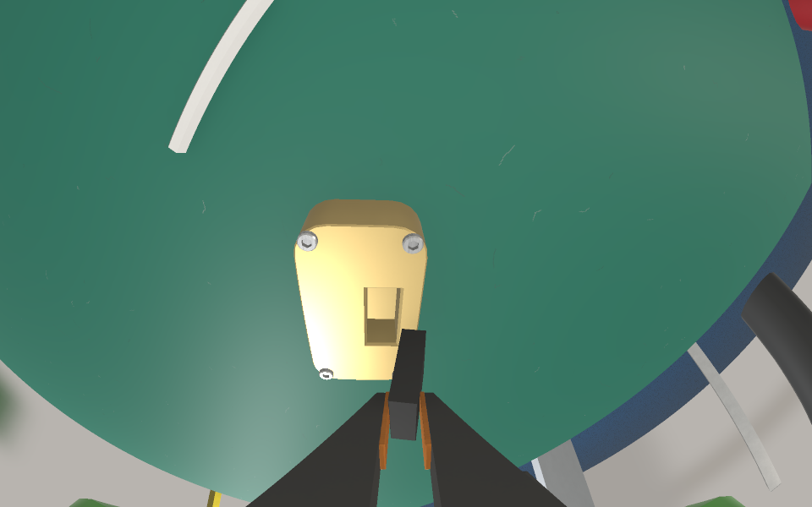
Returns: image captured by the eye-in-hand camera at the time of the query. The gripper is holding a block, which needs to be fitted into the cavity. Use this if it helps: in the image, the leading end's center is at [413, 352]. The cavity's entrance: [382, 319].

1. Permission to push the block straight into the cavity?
No. Tilt the block's rear end 11 deg right and 3 deg away from the camera, pivoting on its leading end. Twist it 4 deg clockwise, as seen from its rear end. Shift the block 11.0 mm left and 15.4 mm toward the camera. Then push it straight in.
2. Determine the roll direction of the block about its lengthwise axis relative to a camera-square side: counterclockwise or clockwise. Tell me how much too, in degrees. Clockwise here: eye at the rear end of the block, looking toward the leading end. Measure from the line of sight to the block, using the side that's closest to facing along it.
Counterclockwise, 4 deg
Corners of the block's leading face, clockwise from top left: [401, 328], [426, 330], [423, 373], [402, 371]
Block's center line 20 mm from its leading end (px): [407, 392]
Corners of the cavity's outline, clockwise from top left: [366, 289], [400, 290], [396, 344], [367, 344]
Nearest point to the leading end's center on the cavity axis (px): [382, 328]
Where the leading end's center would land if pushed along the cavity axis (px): [412, 343]
